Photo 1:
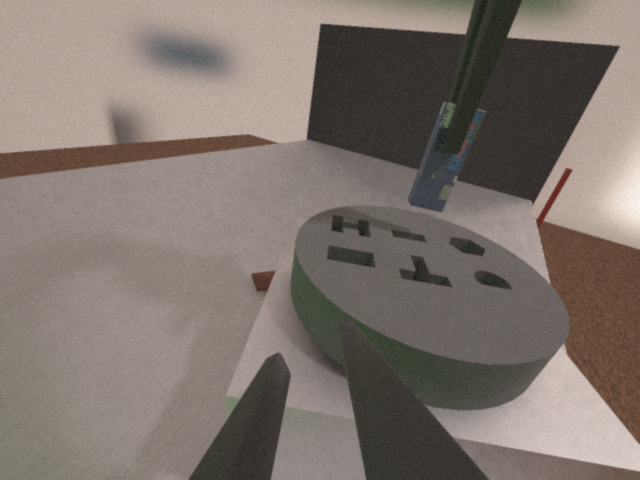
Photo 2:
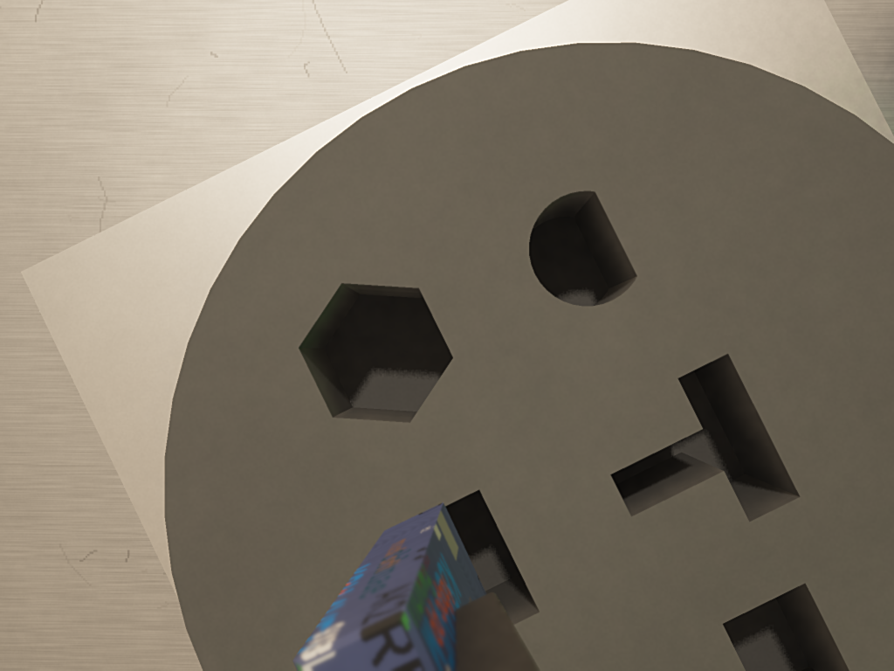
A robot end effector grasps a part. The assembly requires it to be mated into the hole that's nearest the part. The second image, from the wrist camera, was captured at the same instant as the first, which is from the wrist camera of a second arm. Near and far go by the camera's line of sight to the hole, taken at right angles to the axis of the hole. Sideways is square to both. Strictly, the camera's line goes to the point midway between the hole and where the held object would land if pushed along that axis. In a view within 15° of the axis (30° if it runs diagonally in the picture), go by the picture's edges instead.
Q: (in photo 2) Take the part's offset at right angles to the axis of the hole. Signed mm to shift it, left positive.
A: -6.6 mm
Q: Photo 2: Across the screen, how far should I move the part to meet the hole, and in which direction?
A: 6.6 mm to the right
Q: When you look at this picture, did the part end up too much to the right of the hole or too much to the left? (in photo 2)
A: left
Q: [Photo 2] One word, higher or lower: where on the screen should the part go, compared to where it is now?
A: lower
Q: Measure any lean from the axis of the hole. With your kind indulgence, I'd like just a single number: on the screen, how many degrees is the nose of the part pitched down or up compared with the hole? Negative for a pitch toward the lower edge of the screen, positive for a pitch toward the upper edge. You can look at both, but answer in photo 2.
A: -2°
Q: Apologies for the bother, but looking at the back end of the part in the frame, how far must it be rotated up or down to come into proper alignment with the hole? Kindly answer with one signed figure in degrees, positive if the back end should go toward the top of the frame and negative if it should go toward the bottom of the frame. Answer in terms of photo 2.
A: -2°
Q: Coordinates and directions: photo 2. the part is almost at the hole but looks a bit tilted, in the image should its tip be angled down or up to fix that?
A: its tip should be angled up.
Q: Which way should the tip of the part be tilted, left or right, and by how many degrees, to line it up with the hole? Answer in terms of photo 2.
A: Left, 2 degrees
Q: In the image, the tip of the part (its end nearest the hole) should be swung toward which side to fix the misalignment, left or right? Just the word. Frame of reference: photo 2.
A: left
